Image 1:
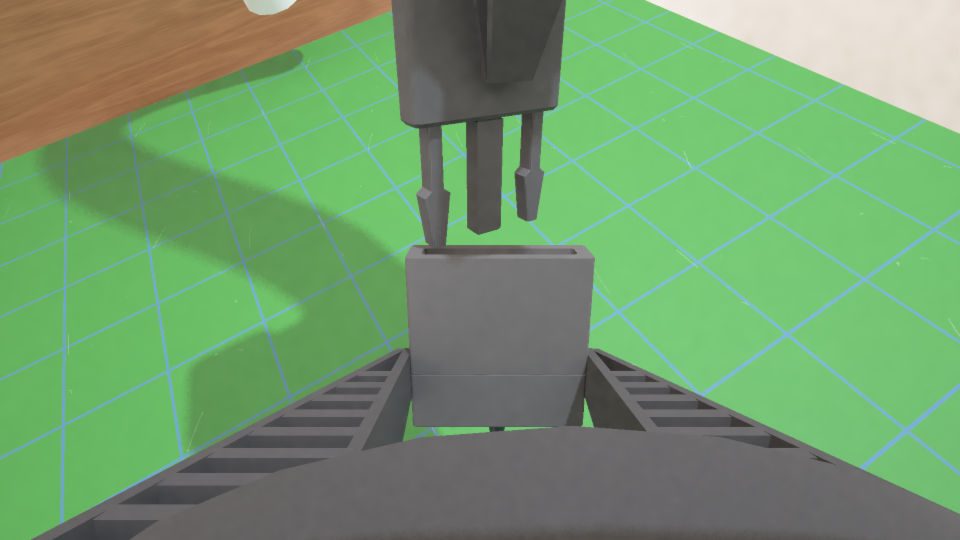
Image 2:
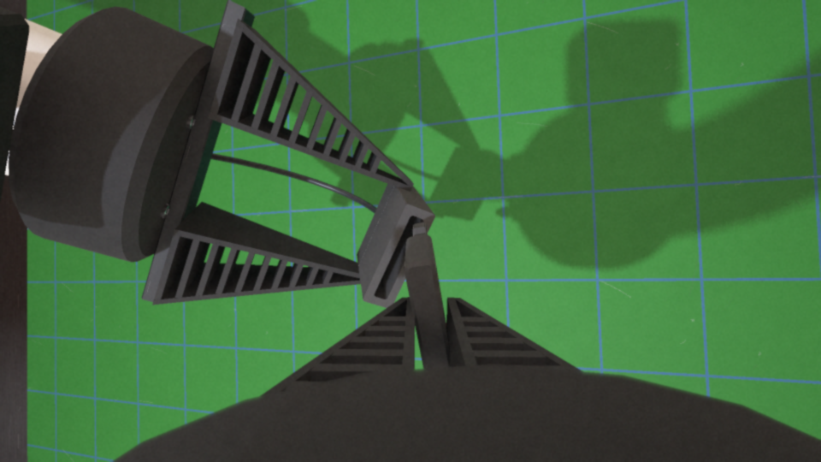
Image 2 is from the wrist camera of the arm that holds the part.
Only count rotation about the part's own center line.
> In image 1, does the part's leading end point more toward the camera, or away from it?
away
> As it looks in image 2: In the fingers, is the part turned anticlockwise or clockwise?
anticlockwise
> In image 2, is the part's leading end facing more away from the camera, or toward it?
away
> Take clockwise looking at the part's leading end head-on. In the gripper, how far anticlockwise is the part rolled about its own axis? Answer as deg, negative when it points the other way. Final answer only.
-10
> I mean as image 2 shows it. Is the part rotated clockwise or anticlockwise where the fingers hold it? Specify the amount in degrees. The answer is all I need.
anticlockwise, 10°
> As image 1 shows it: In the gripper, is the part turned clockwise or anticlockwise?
anticlockwise
